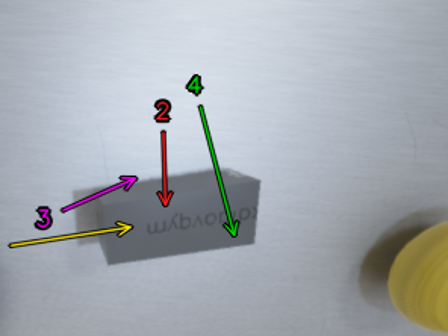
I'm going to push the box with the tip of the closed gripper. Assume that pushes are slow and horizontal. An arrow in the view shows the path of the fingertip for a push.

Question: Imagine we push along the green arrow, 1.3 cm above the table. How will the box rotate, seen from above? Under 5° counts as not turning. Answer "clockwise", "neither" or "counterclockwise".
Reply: clockwise
